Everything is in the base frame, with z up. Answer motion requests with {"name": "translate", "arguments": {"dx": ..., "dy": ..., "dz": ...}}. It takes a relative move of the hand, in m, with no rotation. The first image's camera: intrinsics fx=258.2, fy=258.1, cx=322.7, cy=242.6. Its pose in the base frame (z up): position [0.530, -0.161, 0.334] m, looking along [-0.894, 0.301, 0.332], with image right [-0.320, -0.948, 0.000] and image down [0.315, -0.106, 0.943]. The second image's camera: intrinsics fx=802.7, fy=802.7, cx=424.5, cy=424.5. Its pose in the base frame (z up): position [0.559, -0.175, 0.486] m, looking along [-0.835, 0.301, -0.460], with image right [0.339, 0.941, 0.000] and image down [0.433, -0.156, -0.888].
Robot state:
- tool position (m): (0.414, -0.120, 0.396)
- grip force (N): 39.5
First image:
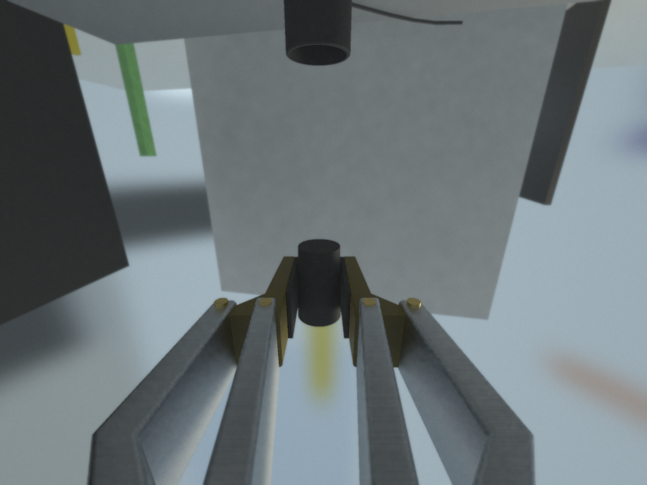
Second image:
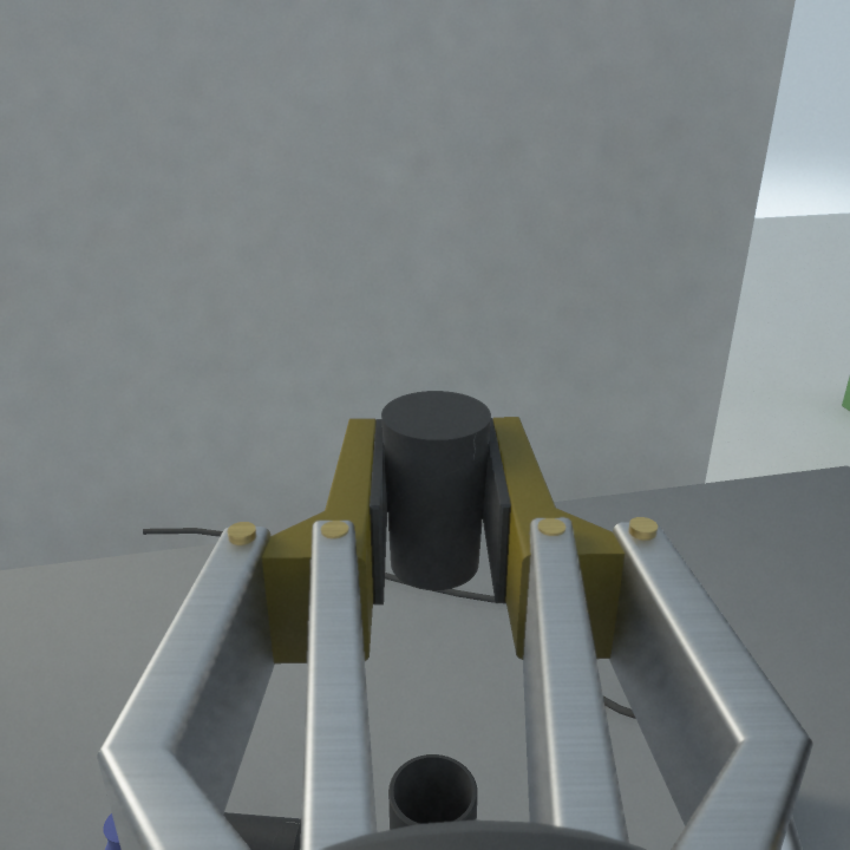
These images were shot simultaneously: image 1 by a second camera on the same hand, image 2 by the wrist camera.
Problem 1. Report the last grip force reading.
39.5 N
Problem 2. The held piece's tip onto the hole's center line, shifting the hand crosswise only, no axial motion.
{"name": "translate", "arguments": {"dx": 0.000, "dy": 0.000, "dz": 0.000}}
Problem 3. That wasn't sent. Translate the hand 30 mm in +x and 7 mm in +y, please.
{"name": "translate", "arguments": {"dx": 0.030, "dy": 0.007, "dz": 0.000}}
